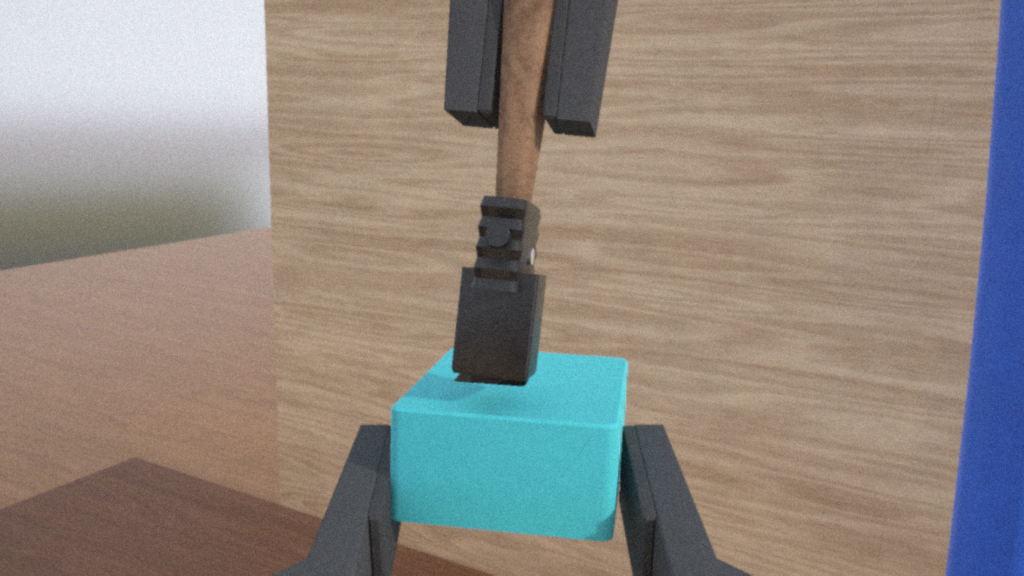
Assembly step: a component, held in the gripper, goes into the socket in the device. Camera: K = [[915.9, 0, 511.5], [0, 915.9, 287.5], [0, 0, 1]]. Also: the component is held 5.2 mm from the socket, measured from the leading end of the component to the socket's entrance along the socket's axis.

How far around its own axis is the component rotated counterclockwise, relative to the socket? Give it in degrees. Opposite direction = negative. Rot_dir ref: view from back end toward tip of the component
0
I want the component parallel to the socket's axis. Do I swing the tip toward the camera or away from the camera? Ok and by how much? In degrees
8° away
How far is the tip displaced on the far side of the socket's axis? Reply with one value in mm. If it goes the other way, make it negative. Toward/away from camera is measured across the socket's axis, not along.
-18.9
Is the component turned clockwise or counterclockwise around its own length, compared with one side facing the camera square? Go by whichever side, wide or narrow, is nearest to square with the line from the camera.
clockwise
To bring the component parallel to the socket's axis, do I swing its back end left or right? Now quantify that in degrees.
4° left
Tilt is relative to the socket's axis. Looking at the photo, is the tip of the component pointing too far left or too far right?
It's pointing too far left.
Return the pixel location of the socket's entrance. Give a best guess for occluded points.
(494, 375)
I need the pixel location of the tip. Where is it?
(494, 373)
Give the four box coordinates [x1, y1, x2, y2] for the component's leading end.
[452, 365, 534, 381]
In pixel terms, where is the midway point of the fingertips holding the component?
(522, 124)
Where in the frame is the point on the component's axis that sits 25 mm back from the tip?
(510, 224)
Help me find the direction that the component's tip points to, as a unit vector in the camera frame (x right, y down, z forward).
[-0.11, 0.99, 0.03]
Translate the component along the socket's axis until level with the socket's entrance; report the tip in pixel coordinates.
(493, 403)
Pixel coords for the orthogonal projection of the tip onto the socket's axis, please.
(495, 348)
